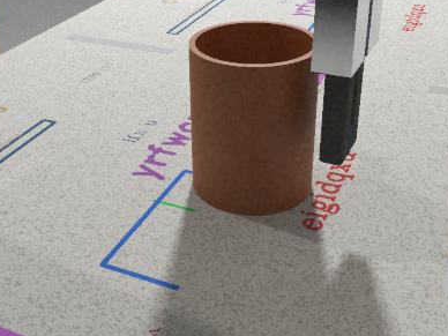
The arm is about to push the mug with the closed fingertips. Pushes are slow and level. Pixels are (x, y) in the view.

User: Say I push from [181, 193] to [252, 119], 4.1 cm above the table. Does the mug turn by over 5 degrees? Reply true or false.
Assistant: false
